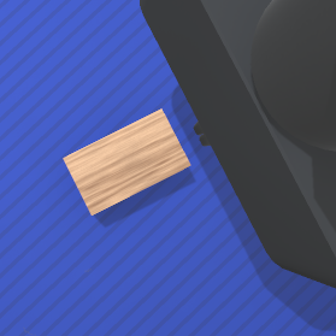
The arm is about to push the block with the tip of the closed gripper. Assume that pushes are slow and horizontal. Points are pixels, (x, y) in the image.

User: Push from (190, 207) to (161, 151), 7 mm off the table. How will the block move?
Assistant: It slides, and turns counterclockwise by about 30° (seen from above).
